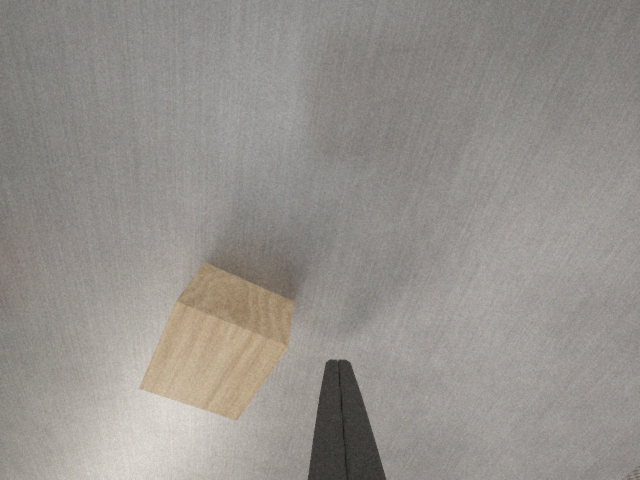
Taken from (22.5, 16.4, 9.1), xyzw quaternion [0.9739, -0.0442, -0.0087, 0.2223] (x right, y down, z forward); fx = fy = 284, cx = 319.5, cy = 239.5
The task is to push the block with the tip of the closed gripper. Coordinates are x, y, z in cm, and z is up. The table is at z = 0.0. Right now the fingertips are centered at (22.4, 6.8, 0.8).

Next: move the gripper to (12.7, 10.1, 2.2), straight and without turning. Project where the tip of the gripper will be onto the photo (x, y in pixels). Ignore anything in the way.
(40, 345)

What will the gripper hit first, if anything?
The block

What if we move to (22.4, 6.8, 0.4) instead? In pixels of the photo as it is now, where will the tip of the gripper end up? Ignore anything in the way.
(337, 356)

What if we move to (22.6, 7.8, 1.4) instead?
(344, 357)

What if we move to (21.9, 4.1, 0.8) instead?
(331, 405)
